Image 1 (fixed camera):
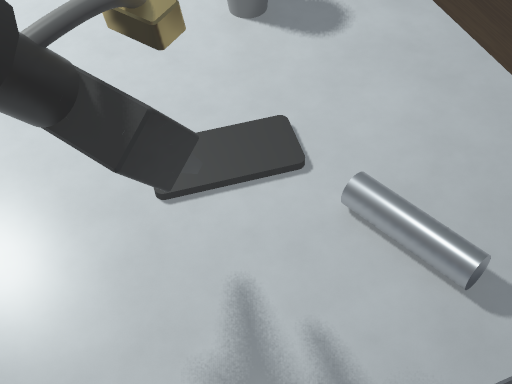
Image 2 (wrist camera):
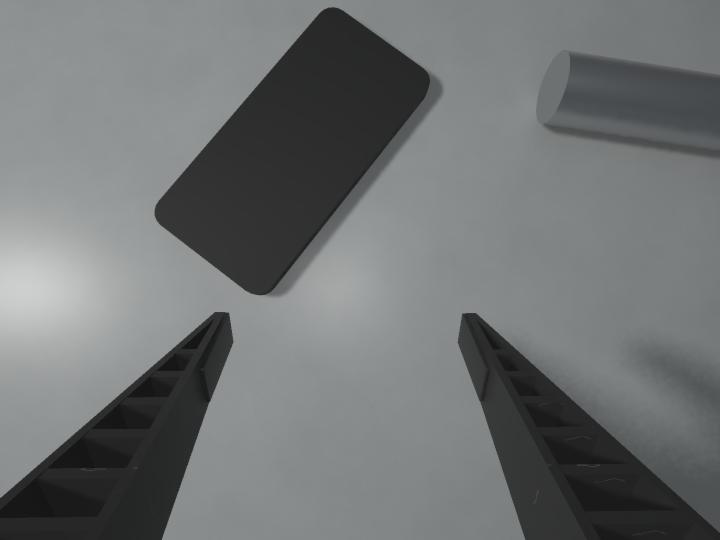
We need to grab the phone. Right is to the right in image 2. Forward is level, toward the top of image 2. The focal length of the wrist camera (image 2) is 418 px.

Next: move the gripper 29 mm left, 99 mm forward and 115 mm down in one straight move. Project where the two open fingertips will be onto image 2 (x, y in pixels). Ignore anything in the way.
[242, 143] and [347, 145]

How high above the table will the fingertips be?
-14 mm

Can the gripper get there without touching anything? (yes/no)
no

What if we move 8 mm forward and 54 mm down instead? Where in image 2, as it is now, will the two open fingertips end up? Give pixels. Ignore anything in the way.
[271, 305] and [421, 305]

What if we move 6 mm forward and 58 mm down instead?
[272, 310] and [420, 310]
